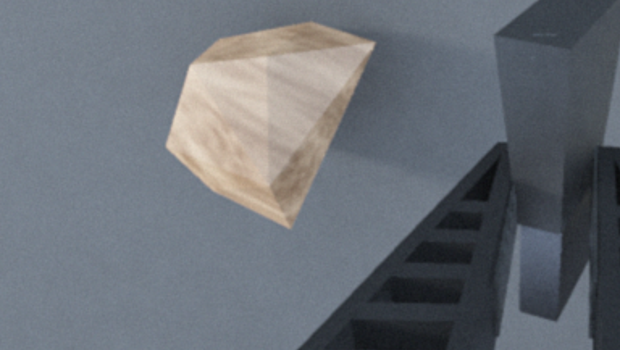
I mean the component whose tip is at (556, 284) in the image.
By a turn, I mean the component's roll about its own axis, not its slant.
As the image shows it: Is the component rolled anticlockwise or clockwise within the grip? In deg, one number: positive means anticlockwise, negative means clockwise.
-18
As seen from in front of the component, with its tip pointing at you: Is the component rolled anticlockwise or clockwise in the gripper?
anticlockwise
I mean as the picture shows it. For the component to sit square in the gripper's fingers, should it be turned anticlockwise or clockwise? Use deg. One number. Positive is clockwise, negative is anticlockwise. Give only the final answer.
-18
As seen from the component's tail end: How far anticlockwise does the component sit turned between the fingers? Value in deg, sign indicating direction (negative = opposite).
-18
